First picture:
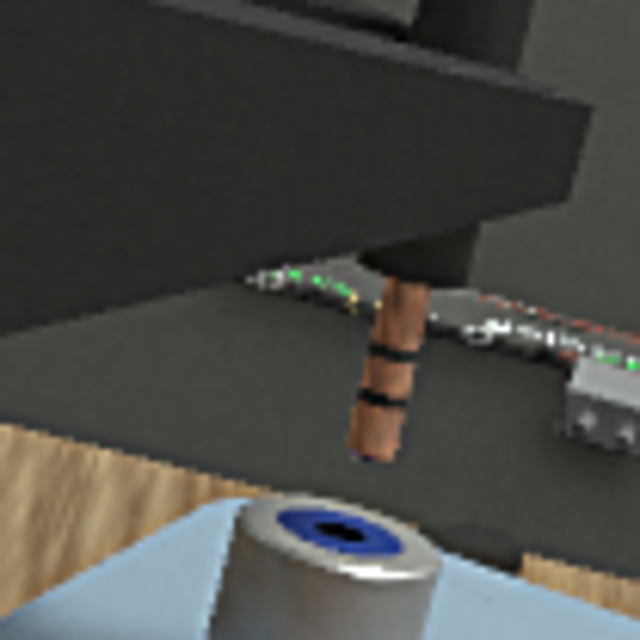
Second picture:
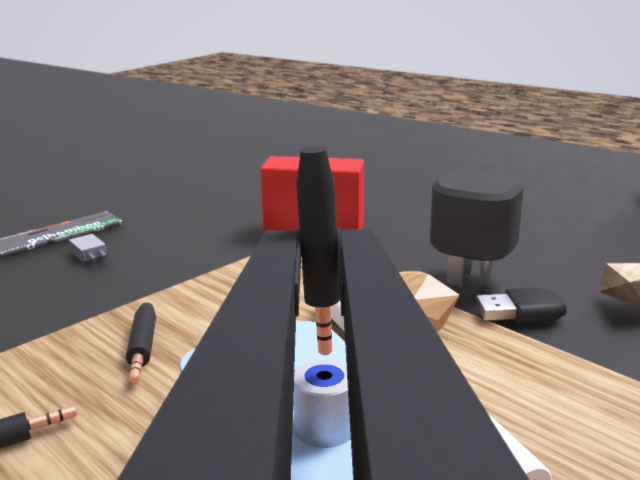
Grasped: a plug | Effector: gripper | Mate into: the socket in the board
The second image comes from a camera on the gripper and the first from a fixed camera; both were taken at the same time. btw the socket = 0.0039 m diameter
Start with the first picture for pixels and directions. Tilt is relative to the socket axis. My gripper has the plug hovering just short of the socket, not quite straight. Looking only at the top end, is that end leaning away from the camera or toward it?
Away from the camera.
